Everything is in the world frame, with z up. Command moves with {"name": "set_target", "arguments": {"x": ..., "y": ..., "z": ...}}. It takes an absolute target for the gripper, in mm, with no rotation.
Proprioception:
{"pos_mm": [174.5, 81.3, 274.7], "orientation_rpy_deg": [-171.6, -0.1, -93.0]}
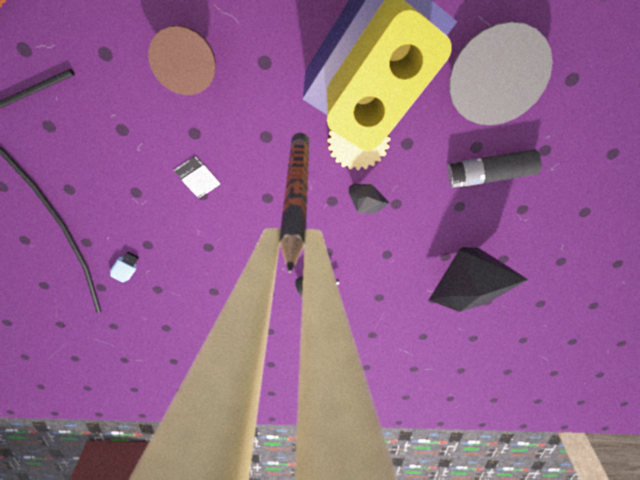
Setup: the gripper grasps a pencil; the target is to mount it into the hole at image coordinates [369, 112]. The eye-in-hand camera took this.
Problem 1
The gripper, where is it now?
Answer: [174.5, 81.3, 274.7]

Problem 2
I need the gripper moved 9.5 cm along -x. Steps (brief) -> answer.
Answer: Now at [174.5, 81.3, 274.7]
Move by [-95.0, 0.0, 0.0]
x: 174.5 - 95.0 = 79.5
y: 81.3 + 0.0 = 81.3
z: 274.7 + 0.0 = 274.7
So: {"name": "set_target", "arguments": {"x": 79.5, "y": 81.3, "z": 274.7}}
